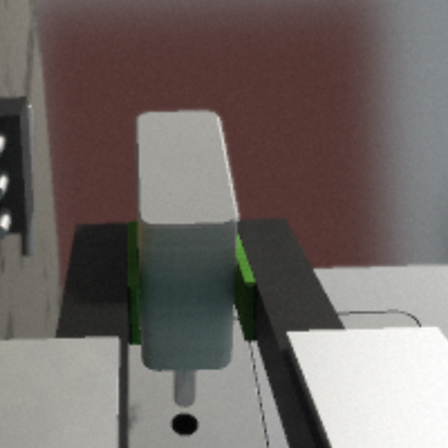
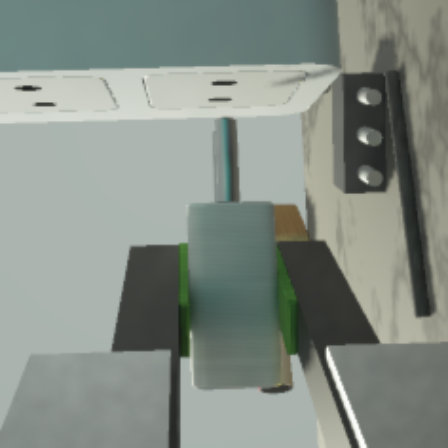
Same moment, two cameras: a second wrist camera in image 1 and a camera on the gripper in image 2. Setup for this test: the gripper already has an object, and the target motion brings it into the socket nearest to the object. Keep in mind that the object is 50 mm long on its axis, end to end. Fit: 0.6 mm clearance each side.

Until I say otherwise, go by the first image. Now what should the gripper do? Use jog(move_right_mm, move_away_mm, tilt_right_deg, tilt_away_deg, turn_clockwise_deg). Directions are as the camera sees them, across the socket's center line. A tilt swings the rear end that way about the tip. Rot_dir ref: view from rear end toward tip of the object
jog(0.1, 0.0, 0, 0, 0)
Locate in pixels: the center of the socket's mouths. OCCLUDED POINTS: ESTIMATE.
(181, 386)
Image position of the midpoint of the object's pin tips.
(181, 362)
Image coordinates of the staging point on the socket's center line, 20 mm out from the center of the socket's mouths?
(182, 316)
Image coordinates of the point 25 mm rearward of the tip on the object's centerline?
(181, 269)
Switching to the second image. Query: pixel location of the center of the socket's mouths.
(222, 91)
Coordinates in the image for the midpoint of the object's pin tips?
(223, 124)
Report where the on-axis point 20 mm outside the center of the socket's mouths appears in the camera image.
(225, 186)
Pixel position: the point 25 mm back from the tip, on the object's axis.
(227, 245)
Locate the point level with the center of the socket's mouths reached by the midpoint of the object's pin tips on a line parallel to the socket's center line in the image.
(222, 91)
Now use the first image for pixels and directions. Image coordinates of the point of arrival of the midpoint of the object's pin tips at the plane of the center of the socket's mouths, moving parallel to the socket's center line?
(181, 386)
